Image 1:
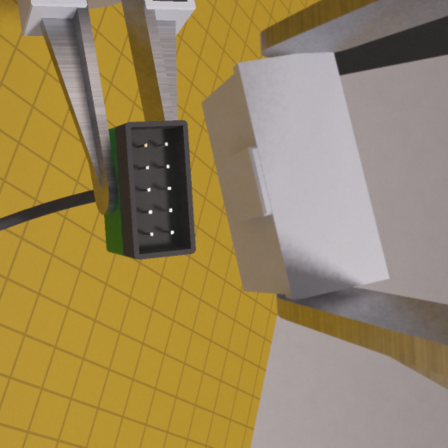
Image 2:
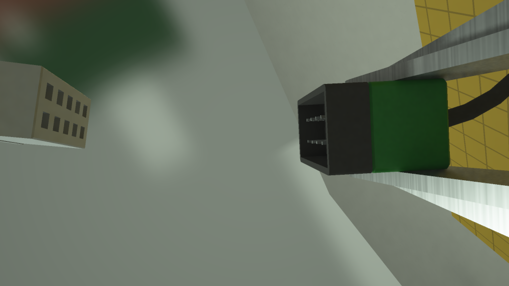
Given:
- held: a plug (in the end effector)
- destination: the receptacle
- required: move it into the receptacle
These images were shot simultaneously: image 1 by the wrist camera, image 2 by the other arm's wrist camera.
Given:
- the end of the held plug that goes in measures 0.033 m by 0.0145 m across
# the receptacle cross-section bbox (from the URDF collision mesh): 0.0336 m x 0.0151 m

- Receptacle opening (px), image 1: (161, 189)
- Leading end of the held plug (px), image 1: (260, 188)
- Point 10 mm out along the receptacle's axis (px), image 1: (177, 188)
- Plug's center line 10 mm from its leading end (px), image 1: (286, 179)
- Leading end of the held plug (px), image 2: (67, 115)
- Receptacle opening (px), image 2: (310, 130)
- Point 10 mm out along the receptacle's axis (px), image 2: (269, 132)
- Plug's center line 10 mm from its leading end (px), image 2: (23, 110)
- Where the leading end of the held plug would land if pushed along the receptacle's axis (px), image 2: (308, 103)
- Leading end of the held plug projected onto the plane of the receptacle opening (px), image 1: (137, 192)

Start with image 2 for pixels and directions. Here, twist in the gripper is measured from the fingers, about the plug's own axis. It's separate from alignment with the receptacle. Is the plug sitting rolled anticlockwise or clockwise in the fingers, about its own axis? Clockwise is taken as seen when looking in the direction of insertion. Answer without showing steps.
Anticlockwise

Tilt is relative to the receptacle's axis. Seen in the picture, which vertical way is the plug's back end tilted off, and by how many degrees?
Up, 9°

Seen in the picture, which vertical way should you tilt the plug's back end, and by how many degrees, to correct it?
Down, 9°

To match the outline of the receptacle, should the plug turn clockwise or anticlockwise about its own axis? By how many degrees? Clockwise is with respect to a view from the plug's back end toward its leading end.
Clockwise, 6 degrees

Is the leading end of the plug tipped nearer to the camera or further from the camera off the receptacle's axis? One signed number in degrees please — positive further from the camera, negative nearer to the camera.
+7

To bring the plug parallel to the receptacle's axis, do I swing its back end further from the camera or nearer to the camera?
Further

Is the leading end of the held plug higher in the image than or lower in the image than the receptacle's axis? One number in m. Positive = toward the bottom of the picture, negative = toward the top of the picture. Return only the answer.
-0.007

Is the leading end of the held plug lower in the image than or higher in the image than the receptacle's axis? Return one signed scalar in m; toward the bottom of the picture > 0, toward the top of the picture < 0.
-0.007
